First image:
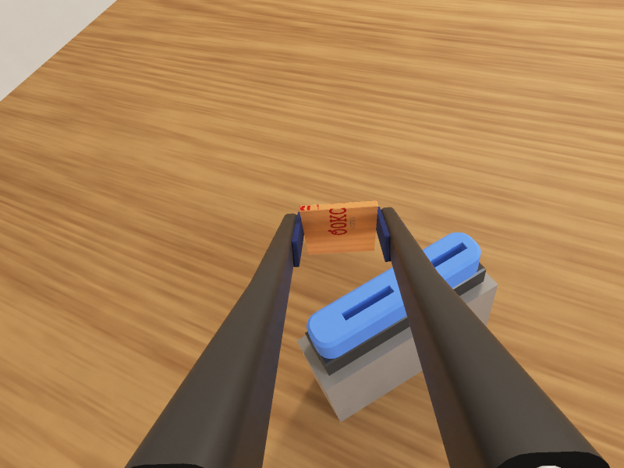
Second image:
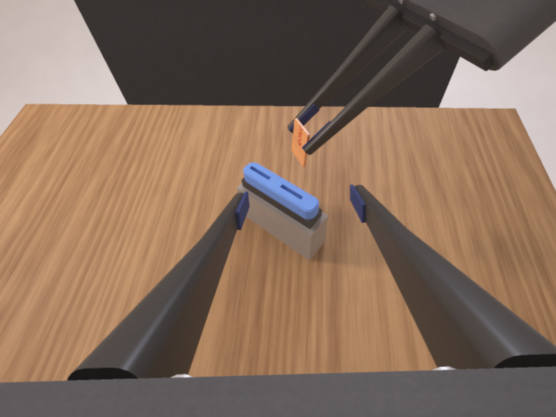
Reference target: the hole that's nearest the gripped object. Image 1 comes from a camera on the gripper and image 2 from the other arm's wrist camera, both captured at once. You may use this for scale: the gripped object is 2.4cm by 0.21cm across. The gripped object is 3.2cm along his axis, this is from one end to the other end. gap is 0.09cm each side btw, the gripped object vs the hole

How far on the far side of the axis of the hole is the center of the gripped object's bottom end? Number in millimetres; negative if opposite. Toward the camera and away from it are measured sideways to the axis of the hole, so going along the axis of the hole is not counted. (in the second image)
-3.7
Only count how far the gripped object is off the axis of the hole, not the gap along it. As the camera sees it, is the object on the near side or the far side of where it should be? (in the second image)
the near side
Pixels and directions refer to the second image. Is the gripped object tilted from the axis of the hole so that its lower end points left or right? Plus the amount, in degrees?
6° left
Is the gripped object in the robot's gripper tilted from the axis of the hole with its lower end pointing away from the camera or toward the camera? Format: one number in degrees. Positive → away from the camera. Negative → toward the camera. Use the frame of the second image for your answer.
-8
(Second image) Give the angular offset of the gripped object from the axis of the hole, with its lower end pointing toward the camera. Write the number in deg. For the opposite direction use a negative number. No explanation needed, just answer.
8
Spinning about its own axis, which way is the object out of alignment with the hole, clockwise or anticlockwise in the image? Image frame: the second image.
It's out clockwise.
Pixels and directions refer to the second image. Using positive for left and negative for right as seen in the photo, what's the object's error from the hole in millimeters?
-6.5 mm
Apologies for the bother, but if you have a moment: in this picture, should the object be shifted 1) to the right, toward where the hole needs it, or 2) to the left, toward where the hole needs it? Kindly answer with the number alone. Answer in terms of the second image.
2
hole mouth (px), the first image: (367, 302)
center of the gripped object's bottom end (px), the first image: (341, 250)
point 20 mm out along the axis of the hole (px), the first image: (363, 280)
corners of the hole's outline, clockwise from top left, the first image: (341, 313), (389, 285), (393, 291), (345, 320)
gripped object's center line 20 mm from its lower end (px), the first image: (339, 224)
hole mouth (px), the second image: (291, 191)
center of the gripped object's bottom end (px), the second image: (298, 158)
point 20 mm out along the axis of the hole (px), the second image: (291, 178)
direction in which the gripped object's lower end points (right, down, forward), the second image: [-0.06, 0.68, 0.73]
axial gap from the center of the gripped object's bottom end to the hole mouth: 50.6 mm
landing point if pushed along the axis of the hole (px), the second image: (298, 194)
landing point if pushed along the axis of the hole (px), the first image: (355, 312)
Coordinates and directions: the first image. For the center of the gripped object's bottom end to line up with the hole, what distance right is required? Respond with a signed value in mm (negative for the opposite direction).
6.4
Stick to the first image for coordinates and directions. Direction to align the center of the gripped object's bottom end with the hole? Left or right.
right
